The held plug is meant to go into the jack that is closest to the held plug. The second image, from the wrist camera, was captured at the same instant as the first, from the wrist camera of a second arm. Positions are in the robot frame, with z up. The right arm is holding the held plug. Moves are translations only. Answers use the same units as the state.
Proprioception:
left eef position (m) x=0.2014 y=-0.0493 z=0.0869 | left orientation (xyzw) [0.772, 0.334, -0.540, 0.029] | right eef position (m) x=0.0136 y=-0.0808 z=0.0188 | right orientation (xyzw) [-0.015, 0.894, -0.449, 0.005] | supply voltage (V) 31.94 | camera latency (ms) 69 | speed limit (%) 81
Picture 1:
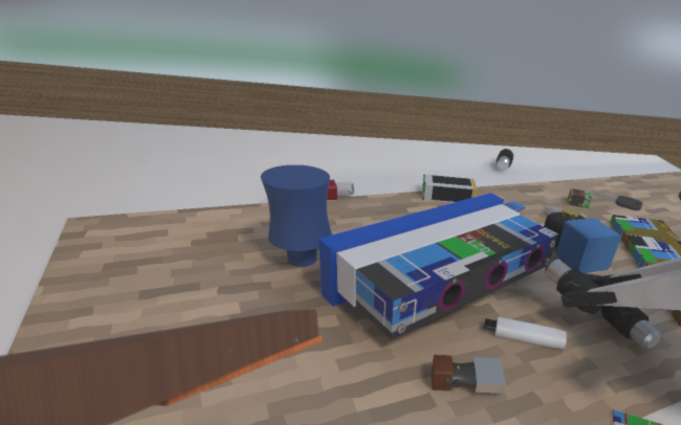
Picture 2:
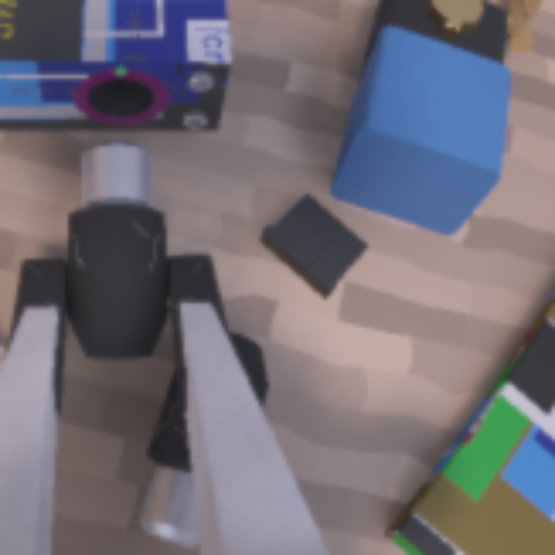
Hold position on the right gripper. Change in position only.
x=0.0000 y=0.0000 z=0.0000
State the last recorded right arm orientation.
[-0.015, 0.894, -0.449, 0.005]
